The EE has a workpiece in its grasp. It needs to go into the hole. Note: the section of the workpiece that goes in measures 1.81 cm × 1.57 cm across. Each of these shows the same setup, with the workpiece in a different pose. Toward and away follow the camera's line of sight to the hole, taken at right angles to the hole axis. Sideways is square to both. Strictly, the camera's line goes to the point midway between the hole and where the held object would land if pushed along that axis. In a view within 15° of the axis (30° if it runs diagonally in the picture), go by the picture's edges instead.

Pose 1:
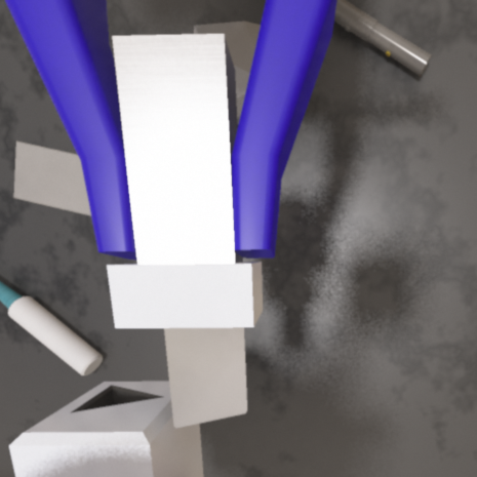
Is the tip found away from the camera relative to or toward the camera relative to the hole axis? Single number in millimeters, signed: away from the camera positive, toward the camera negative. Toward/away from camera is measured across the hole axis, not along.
-22.8
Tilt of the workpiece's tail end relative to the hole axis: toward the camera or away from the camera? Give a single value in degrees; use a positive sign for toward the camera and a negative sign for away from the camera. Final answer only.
1.0
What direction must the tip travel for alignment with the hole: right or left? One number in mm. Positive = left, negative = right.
21.9
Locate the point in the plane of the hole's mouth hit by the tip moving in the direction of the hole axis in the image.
x=205, y=414

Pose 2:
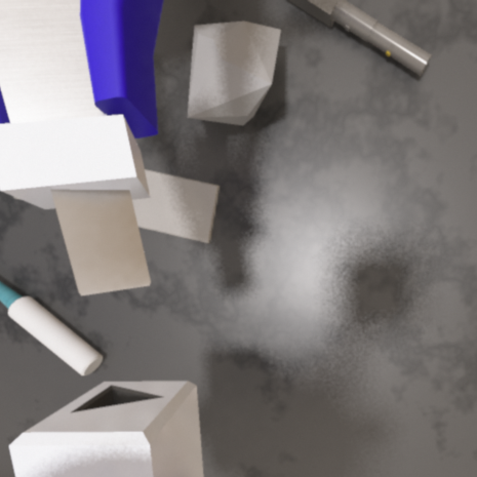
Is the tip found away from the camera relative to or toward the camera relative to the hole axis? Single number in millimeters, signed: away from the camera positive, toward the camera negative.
-1.0
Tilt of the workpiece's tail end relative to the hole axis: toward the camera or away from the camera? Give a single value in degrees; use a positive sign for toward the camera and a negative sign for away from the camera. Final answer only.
-3.1
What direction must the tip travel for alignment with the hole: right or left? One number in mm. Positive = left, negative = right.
2.1
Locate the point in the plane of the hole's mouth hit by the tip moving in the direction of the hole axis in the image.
x=124, y=397

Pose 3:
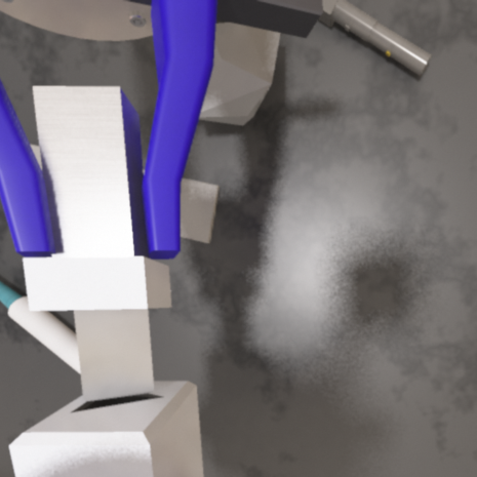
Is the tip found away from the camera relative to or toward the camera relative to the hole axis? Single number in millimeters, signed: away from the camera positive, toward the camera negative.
0.5
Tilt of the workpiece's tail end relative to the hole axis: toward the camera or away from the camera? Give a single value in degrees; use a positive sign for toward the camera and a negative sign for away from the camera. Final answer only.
-5.2
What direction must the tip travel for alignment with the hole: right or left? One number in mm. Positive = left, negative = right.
0.2
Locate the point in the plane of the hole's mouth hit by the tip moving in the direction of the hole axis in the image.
x=117, y=396
